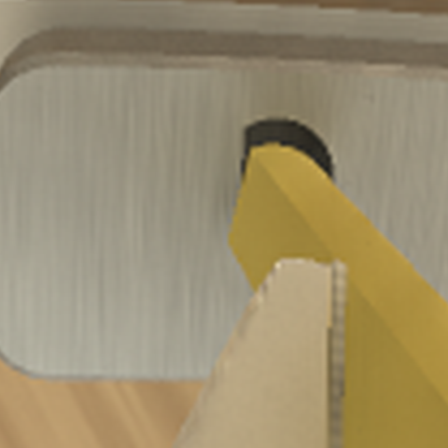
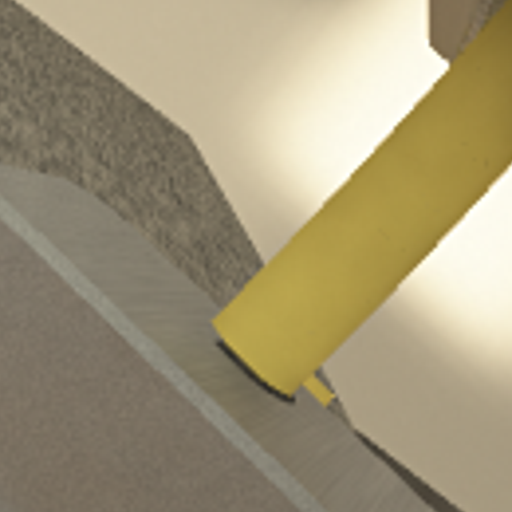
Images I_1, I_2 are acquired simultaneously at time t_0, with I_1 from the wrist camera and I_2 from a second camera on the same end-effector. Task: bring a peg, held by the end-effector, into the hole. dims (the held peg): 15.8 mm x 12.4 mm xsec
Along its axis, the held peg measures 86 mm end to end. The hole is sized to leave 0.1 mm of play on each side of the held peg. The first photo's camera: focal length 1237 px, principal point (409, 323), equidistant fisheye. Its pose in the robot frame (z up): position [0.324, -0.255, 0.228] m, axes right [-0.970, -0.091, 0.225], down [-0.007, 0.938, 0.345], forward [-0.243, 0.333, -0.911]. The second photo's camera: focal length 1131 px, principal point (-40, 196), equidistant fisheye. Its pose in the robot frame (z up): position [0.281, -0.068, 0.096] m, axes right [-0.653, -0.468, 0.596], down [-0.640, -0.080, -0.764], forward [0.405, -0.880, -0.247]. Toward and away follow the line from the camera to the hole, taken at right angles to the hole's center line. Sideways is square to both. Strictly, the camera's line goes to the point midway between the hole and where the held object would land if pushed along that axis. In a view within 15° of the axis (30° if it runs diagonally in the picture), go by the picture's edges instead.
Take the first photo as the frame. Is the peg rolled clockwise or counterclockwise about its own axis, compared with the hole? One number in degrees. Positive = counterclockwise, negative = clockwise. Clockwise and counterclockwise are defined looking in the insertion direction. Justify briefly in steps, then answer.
Across its tip, its midline runs from (256, 256) to (285, 146)
Matched to the hole, that would run from (267, 257) to (274, 145)
So it's rolled about 11° clockwise
=> -11

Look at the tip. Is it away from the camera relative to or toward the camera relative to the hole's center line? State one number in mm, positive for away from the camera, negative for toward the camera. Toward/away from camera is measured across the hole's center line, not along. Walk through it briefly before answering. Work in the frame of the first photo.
The first photo: tip at (270, 202), hole at (275, 176)
The second photo: tip at (250, 351), hole at (251, 362)
Let g be the gap along the axis, d the offset away from the first photo's camera, and s the offset to the right in the first photo
s ≈ -2.1 mm
In the first photo it looks 2.8 mm out along the axis: 0.26 g + 0.96 d + 0.02 s = 2.8
In the second photo it looks 1.1 mm out along the axis: 0.98 g - 0.18 d + 0.07 s = 1.1
Solving: g = 1.7 mm, d = 2.5 mm
=> +2.5

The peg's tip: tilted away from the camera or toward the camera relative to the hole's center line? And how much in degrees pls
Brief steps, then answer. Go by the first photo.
If it were straight, the peg would be seen about 16° from end-on
It's seen about 18° from end-on
Its rear end leans 18 - 16 = 2° away from the camera, so its tip points toward the camera
=> Toward, 2 degrees

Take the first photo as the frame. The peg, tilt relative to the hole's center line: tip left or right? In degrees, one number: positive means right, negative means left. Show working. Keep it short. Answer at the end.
Tip at (270, 202)
50 mm back along its center line: (364, 333)
If it were straight, that would be at (333, 334)
The difference has a component of 27.9 px right
At about 10.35 px/mm, that's 27.9 / 10.35 = 2.7 mm
Its rear end leans asin(2.7 / 50) = 3° that way, so its tip points left
=> -3
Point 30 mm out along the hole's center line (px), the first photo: (308, 239)
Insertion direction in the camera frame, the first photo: [-0.23, -0.35, 0.91]
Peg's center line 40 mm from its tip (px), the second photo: (463, 127)
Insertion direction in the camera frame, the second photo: [-0.60, 0.76, 0.25]
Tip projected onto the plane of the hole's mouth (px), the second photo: (242, 361)
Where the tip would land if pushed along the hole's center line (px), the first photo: (269, 199)

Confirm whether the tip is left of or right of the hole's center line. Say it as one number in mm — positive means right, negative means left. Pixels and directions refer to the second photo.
-1.1

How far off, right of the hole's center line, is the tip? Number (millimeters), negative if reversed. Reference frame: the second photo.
-1.1
